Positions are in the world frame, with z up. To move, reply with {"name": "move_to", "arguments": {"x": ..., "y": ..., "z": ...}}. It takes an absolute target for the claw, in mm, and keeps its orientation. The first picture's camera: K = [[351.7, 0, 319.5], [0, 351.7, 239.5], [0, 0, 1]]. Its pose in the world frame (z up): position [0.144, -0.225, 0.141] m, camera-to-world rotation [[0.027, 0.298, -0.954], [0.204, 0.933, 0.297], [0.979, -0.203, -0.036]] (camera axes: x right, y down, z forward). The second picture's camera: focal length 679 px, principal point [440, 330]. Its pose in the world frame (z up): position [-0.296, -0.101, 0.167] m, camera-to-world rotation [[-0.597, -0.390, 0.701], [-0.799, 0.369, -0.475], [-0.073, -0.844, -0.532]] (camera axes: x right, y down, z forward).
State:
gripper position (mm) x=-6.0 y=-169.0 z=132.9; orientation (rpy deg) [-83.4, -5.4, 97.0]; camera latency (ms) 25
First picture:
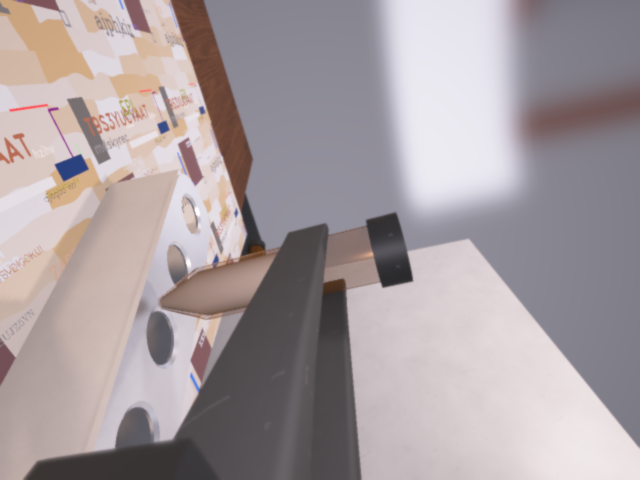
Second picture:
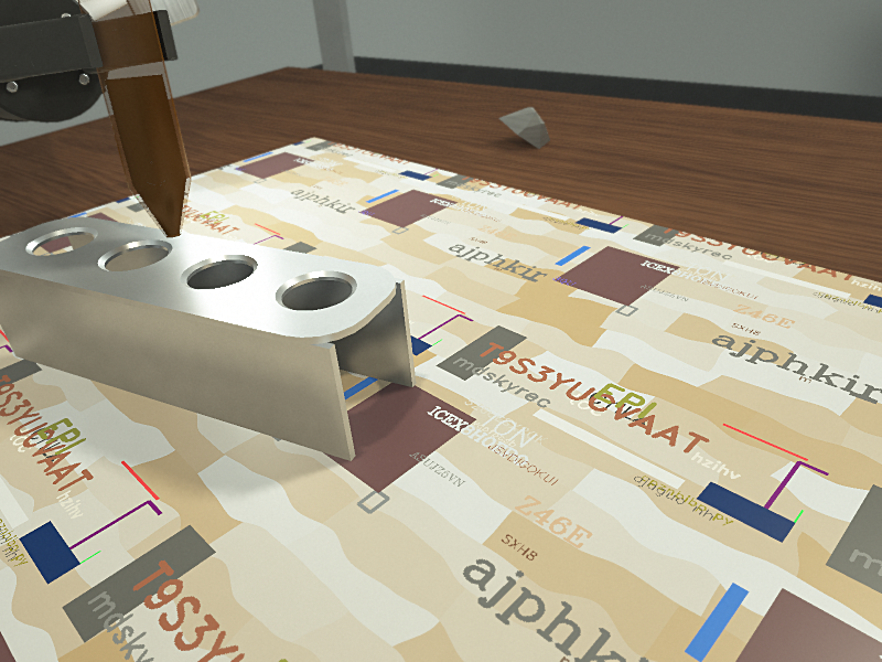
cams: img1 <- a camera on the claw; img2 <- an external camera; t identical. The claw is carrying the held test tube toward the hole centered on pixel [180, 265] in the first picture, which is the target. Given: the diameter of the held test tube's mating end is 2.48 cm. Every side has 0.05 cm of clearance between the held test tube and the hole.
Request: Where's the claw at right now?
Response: x=-6.0 y=-169.0 z=132.9
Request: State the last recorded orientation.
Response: [-83.4, -5.4, 97.0]
